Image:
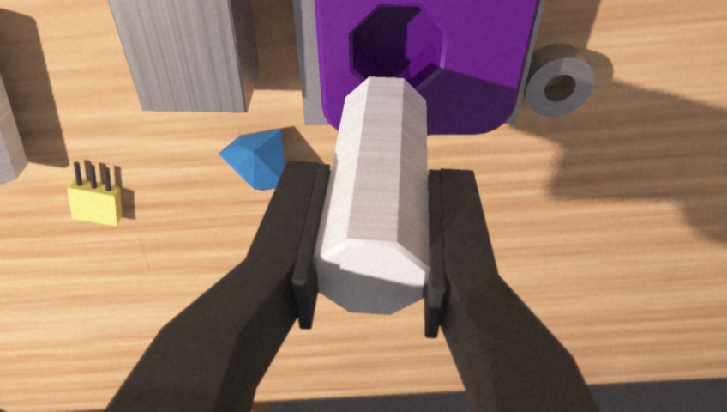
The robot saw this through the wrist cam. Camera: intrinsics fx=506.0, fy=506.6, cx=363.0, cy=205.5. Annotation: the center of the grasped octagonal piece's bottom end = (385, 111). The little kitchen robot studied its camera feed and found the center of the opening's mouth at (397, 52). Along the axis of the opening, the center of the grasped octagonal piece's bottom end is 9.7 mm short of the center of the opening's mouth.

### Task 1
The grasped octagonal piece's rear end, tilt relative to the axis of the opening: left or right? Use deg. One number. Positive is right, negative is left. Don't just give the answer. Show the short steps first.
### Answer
Tip at (385, 111)
50 mm back along its center line: (372, 260)
If it were straight, that would be at (396, 261)
The difference has a component of 24.4 px left
At about 5.5 px/mm, that's 24.4 / 5.5 = 4.4 mm
Its rear end leans asin(4.4 / 50) = 5° that way, so its tip points right
=> -5

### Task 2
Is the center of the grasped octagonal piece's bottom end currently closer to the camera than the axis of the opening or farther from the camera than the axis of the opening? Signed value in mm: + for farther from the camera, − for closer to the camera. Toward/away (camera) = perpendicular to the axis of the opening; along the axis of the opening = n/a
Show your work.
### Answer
Tip at (385, 111), opening at (397, 52)
Gap along the axis ≈ 9.7 mm
Pushed straight in, it lands at (383, 91)
Its miss has a component of 37.1 px farther from the camera
Scale that way ≈ 3.49 px/mm
Offset = 37.1 / 3.49 = 10.6 mm
=> 10.6

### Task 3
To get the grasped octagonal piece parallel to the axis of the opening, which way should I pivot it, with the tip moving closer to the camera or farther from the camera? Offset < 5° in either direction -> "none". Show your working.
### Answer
If it were straight, the grasped octagonal piece would be seen about 33° from end-on
It's seen about 32° from end-on
Its rear end leans 33 - 32 = 1° closer to the camera, so its tip points farther from the camera
=> none

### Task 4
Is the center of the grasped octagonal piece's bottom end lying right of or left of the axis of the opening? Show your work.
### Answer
Tip at (385, 111), opening at (397, 52)
Gap along the axis ≈ 9.7 mm
Pushed straight in, it lands at (383, 91)
Its miss has a component of 17.3 px left
Scale that way ≈ 3.85 px/mm
Offset = 17.3 / 3.85 = 4.5 mm
=> left

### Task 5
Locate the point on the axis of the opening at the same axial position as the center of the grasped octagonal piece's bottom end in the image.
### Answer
(399, 71)
